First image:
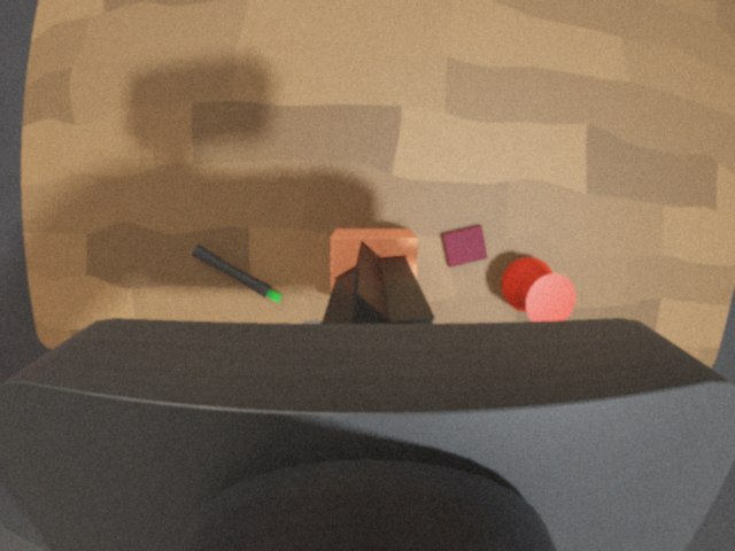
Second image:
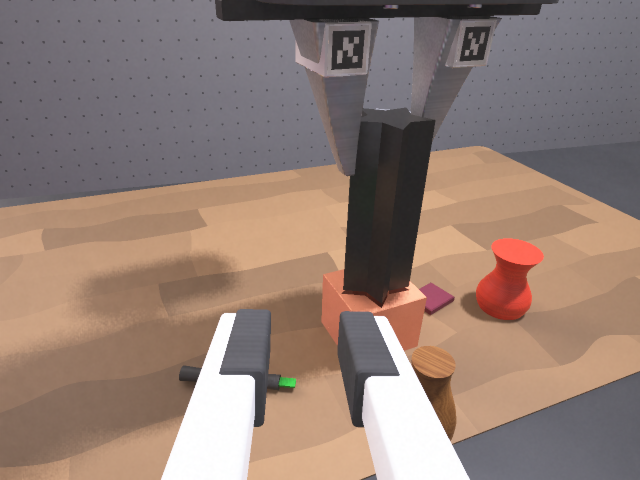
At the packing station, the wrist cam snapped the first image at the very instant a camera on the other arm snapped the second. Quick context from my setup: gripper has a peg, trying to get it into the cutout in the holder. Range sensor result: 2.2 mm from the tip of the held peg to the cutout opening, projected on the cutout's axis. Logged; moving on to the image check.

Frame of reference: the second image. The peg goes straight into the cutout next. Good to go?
Yes. It's lined up and straight, so push it straight in.
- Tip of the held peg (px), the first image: (374, 279)
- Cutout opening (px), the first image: (373, 278)
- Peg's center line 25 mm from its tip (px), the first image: (375, 293)
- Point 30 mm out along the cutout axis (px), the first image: (375, 295)
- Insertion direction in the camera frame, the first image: [0.00, -0.23, 0.97]
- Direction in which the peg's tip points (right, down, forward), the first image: [0.00, -0.23, 0.97]
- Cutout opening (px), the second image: (373, 284)
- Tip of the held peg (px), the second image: (373, 281)
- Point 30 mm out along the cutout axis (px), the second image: (378, 236)
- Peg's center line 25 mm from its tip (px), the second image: (378, 241)
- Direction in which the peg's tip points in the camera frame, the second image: [-0.02, 0.85, 0.53]
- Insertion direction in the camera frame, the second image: [-0.02, 0.85, 0.53]
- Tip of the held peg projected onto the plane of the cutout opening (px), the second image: (373, 285)
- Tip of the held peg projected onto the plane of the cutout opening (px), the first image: (374, 278)
